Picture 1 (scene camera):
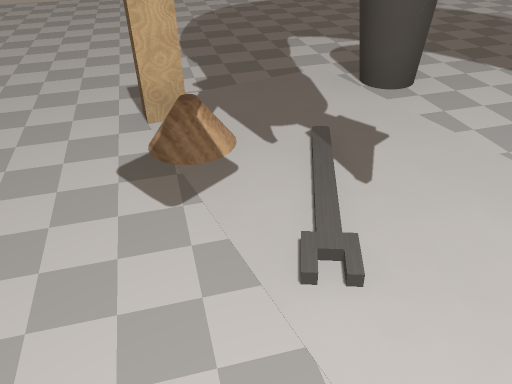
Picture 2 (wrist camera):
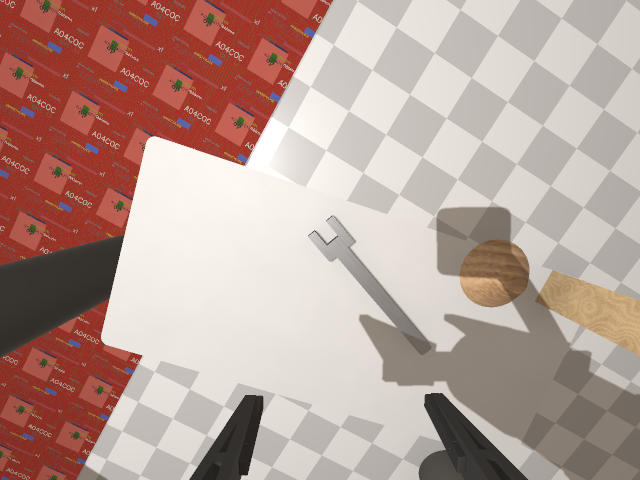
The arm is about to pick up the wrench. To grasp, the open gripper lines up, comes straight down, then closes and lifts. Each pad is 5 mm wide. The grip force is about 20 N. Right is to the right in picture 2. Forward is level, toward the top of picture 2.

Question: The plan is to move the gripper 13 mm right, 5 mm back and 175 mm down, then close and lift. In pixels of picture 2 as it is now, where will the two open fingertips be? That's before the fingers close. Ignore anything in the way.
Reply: [309, 276] and [371, 275]

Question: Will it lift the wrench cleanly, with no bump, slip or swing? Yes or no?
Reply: No

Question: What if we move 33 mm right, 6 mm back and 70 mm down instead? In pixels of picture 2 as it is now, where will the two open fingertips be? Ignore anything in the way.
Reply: [341, 327] and [438, 326]

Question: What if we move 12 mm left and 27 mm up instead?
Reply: [202, 470] and [414, 467]

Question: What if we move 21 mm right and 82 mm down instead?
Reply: [320, 310] and [412, 309]

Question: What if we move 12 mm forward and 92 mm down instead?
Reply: [286, 287] and [375, 286]

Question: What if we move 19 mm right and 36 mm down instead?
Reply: [317, 349] and [438, 348]

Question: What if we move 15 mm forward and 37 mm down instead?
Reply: [275, 318] and [398, 317]

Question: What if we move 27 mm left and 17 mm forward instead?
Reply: [184, 357] and [349, 356]
